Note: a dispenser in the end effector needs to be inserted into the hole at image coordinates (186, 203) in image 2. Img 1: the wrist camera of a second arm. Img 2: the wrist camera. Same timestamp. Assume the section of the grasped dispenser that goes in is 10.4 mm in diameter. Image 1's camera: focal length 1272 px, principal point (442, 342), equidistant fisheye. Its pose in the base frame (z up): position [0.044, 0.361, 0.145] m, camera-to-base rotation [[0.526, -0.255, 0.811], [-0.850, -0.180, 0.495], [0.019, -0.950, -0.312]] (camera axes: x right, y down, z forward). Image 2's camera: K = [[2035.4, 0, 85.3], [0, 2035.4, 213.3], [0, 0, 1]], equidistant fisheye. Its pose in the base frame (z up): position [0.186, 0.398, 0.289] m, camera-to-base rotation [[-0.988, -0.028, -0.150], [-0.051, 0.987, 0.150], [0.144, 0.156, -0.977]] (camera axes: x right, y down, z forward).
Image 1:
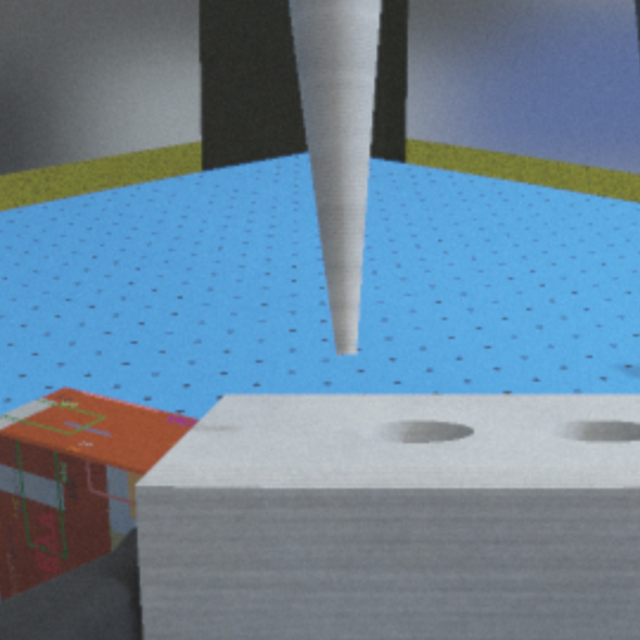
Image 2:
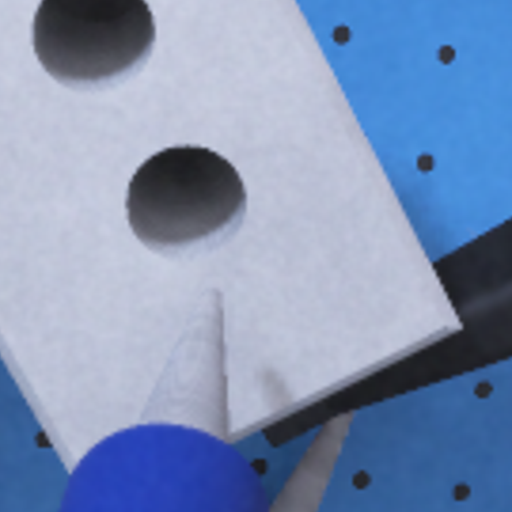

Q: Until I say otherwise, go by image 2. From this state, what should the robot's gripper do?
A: Swing the dispenser's tail end 8° to the right and 6° toward the viewer, pivoting on its tip. Move the dispenser 1 mm to the left and 7 mm toward the viewer. Then push it straight in.
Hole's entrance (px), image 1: (416, 431)
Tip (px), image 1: (346, 354)
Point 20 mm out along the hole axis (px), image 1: (416, 235)
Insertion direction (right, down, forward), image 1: [0.00, 0.99, 0.12]
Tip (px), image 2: (211, 296)
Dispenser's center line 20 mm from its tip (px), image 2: (191, 391)
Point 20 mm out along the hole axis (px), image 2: (193, 262)
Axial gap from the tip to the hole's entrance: 8 mm
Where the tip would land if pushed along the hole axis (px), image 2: (207, 272)
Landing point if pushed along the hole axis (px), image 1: (347, 428)
